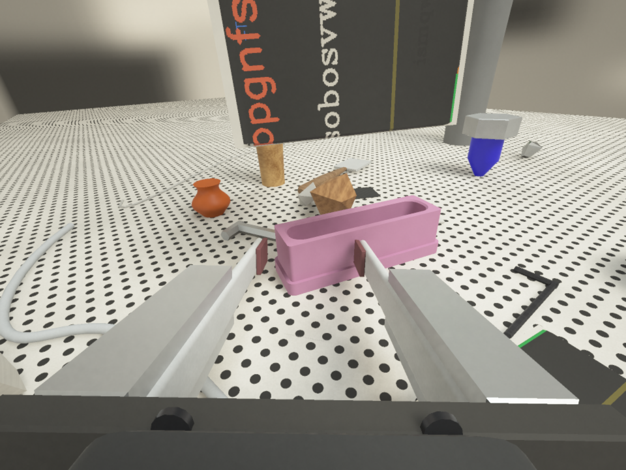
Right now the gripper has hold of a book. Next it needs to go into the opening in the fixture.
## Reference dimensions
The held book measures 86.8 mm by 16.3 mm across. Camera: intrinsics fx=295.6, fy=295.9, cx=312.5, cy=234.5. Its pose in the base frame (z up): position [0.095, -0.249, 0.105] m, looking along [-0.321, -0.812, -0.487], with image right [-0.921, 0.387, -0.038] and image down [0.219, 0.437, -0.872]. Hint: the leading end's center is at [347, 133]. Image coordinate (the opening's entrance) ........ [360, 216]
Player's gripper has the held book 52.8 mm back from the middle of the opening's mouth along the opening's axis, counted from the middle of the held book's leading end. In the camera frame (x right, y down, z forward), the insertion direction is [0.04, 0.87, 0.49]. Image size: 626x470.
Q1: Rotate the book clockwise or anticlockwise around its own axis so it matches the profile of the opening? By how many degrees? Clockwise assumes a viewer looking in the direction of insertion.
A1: anticlockwise, 12°
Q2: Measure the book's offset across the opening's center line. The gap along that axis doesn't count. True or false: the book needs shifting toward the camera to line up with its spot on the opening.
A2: False
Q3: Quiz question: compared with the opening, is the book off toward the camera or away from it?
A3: Toward it
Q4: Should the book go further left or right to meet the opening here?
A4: right
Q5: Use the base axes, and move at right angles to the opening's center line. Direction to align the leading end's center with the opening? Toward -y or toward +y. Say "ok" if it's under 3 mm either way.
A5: -y
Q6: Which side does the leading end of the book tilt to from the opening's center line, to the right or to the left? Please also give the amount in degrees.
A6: right, 2°
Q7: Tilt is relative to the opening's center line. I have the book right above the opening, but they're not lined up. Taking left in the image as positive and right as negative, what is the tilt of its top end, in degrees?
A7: 2°
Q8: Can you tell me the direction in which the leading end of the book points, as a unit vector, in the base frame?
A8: [-0.02, 0.04, -1.00]
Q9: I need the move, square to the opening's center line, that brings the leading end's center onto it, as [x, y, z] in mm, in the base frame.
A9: [-23.5, -25.5, 0.0]
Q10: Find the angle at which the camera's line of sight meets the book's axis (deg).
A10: 81°
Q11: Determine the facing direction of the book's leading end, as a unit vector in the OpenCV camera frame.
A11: [0.07, 0.88, 0.46]
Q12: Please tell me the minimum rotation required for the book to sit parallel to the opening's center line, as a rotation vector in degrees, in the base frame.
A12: [-2, -1, 0]
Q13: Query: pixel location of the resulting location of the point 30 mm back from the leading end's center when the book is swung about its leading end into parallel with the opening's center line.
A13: [349, 42]
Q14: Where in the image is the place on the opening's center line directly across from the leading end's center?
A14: [364, 119]
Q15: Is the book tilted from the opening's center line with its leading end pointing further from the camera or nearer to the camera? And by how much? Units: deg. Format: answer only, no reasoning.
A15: nearer, 1°
